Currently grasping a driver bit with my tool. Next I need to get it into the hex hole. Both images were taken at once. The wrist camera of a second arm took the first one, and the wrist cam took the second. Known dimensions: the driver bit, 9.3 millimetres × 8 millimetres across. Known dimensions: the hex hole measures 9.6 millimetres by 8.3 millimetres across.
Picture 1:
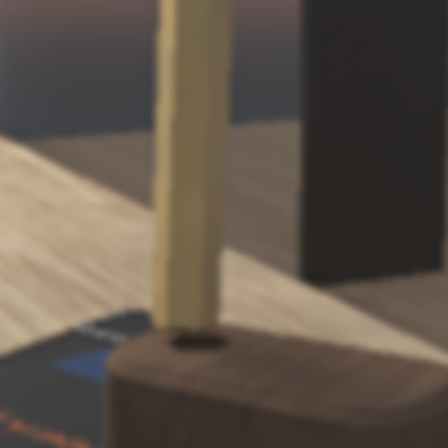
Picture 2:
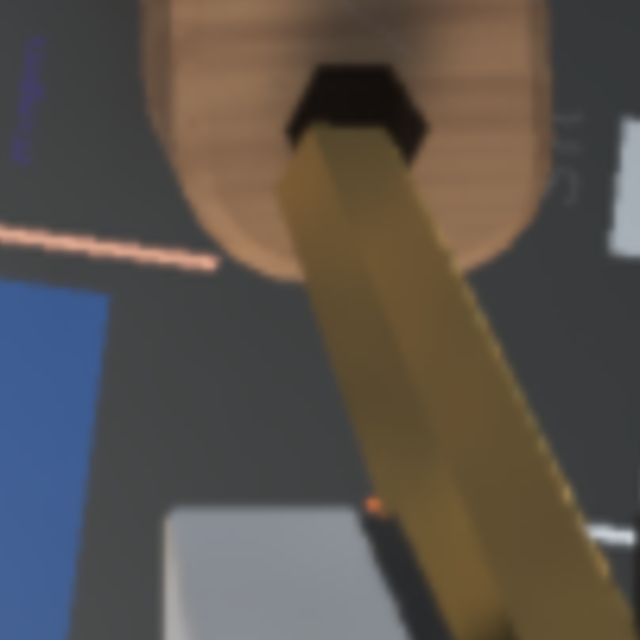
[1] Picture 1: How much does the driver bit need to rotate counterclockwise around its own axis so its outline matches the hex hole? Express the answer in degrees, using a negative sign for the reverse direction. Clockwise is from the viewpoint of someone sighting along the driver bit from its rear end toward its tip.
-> 1.9
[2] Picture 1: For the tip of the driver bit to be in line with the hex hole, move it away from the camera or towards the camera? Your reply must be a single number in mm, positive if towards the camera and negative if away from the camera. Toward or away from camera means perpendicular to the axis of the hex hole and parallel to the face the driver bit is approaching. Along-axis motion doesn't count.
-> 2.7
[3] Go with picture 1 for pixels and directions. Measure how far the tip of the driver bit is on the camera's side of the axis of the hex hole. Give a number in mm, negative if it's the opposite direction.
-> -2.7
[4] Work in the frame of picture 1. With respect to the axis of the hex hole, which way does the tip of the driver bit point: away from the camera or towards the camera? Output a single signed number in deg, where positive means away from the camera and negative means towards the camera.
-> -4.0
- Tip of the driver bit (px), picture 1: (185, 325)
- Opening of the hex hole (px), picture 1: (199, 342)
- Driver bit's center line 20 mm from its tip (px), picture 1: (190, 177)
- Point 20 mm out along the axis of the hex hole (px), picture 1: (198, 193)
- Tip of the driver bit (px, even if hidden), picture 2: (346, 188)
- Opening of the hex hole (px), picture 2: (356, 130)
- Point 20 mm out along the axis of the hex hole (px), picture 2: (444, 256)
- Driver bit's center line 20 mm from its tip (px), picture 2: (404, 328)
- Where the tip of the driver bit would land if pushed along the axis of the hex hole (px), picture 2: (340, 179)
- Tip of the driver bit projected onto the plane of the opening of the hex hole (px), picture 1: (185, 336)
